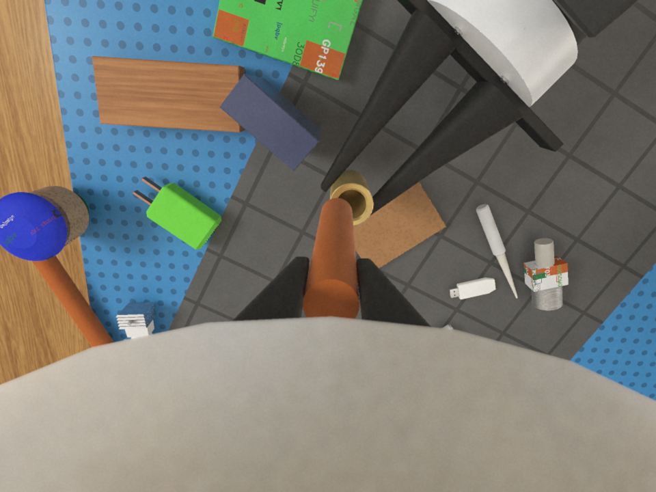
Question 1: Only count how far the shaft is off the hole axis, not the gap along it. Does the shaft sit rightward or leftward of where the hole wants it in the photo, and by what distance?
Leftward, 7.9 mm
